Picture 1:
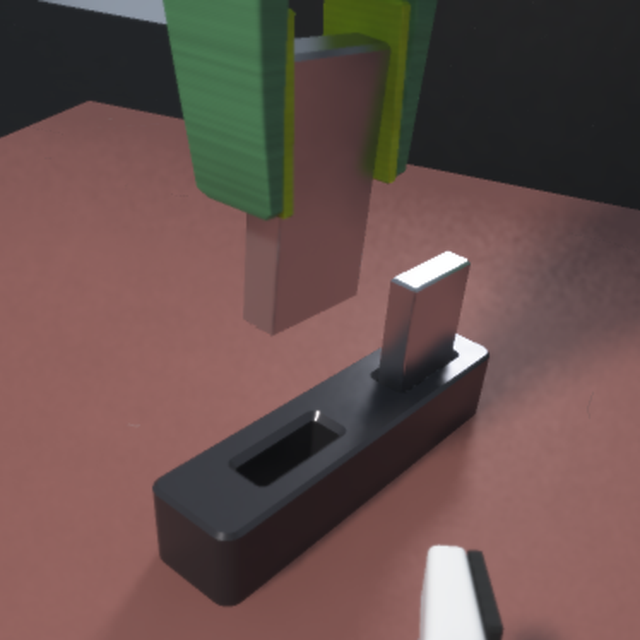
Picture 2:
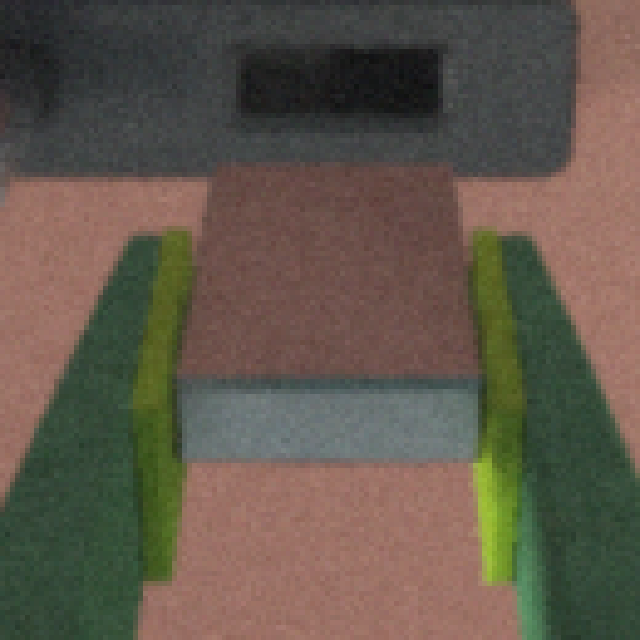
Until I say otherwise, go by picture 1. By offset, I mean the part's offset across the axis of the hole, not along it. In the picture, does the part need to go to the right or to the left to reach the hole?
It needs to go to the left.

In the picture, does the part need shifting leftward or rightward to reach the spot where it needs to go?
It needs shifting leftward.

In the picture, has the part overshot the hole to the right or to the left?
It has overshot to the right.

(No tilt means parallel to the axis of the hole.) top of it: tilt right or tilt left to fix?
left
